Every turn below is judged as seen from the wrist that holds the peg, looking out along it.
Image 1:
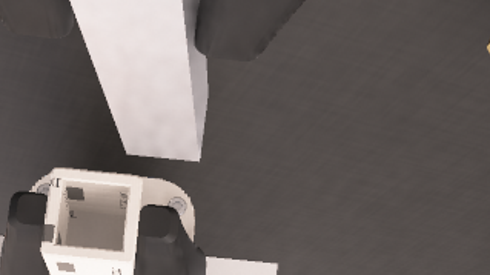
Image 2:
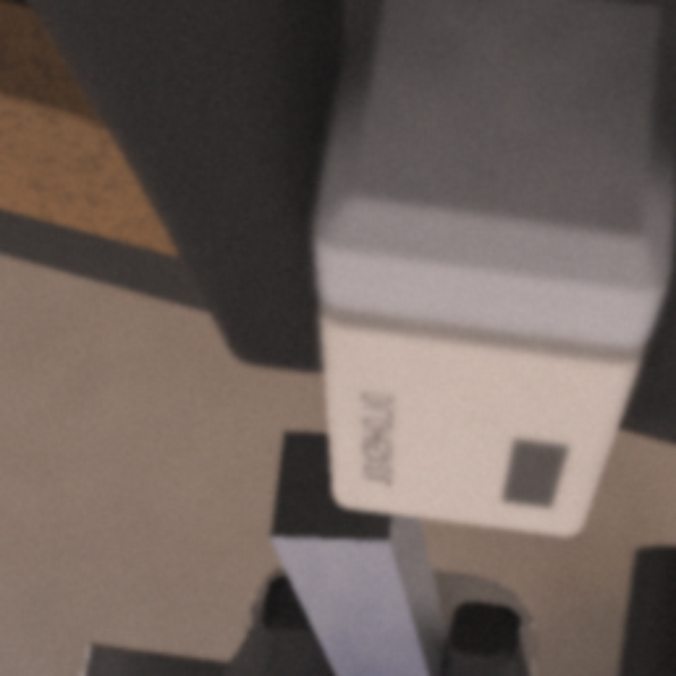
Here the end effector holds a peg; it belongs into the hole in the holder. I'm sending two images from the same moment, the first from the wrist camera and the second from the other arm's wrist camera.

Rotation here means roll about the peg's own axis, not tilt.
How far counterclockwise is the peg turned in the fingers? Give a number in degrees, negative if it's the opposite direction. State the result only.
-2

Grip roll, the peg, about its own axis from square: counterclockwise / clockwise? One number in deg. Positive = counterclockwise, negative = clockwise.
-2
